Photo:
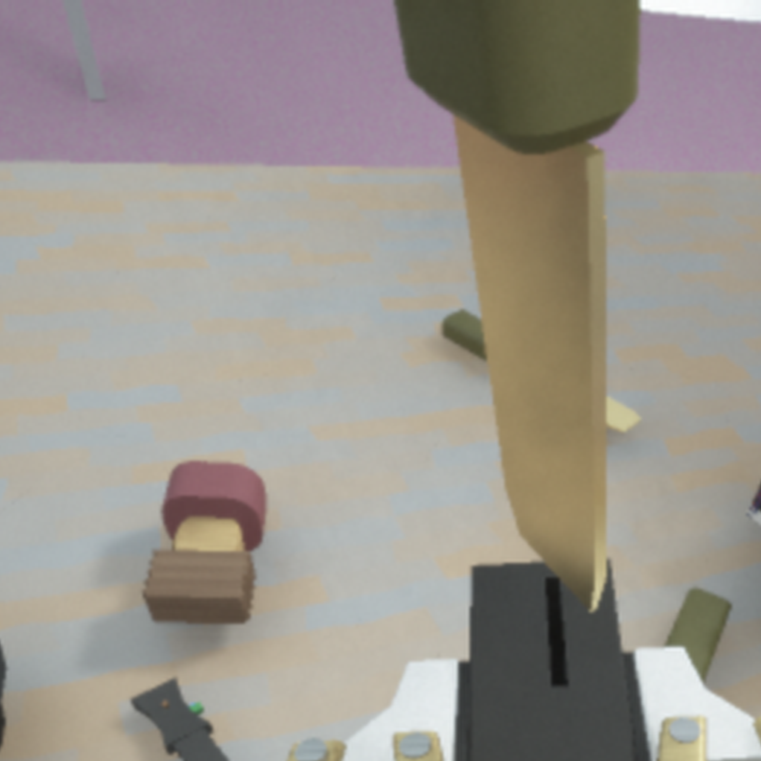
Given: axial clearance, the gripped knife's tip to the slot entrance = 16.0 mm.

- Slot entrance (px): (555, 628)
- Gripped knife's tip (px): (556, 570)
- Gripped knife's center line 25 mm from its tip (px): (544, 424)
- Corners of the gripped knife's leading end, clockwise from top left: (519, 535), (524, 532), (595, 609), (590, 612)
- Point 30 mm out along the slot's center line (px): (550, 481)
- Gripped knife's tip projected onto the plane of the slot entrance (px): (558, 640)

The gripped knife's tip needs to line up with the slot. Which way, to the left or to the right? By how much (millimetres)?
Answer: 0.4 mm left

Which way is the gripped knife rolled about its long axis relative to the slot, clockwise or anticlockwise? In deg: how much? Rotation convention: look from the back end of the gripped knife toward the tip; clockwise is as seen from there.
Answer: 30° anticlockwise

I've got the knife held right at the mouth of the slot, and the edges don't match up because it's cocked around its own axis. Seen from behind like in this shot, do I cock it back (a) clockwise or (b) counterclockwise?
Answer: a

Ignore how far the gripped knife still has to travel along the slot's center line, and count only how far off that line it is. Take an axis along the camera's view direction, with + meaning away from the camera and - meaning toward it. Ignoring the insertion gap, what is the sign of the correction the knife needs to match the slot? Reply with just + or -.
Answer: +

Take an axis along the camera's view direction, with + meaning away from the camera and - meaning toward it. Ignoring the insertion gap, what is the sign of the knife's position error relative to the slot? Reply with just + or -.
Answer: -

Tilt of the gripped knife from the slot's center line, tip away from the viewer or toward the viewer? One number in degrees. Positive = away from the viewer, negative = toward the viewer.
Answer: 1

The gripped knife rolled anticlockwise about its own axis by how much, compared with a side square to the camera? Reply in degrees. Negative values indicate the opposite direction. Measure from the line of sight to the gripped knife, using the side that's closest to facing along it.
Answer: 30

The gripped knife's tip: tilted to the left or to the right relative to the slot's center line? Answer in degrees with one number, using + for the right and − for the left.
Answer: 2
